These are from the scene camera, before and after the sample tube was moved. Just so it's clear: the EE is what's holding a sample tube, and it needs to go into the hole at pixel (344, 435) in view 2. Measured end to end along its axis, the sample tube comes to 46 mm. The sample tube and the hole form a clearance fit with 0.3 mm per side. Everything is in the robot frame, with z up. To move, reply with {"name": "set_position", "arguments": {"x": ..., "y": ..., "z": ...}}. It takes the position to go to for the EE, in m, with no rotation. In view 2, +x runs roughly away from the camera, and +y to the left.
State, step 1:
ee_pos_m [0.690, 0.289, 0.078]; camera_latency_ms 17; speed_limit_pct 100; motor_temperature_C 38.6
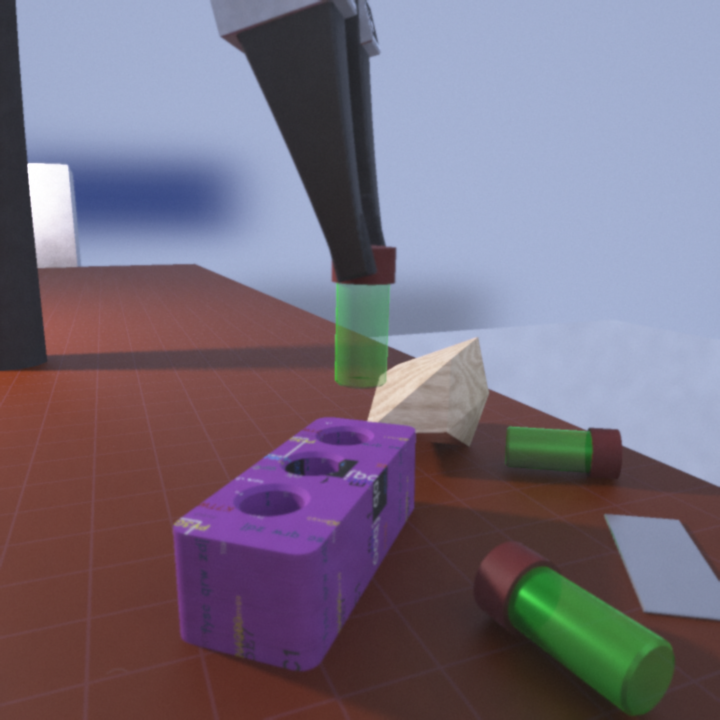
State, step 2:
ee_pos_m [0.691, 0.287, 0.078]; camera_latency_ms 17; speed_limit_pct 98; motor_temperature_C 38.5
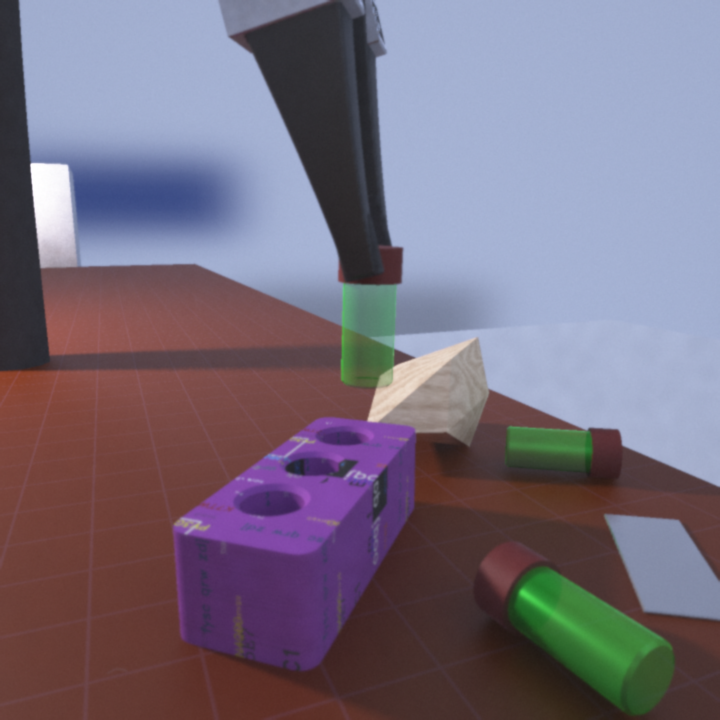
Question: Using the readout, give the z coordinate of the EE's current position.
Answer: 0.078 m

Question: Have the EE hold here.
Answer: {"name": "set_position", "arguments": {"x": 0.691, "y": 0.287, "z": 0.078}}

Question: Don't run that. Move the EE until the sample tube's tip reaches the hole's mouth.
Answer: {"name": "set_position", "arguments": {"x": 0.700, "y": 0.295, "z": 0.056}}

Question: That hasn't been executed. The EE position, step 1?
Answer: [0.690, 0.289, 0.078]
